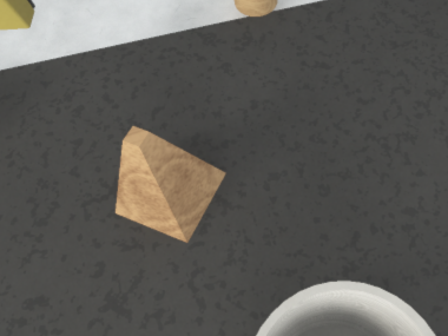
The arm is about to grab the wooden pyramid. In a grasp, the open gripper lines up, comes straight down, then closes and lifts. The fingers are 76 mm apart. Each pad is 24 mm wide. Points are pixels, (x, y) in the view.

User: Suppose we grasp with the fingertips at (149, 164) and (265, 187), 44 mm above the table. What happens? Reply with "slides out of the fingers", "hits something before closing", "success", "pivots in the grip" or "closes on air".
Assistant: hits something before closing
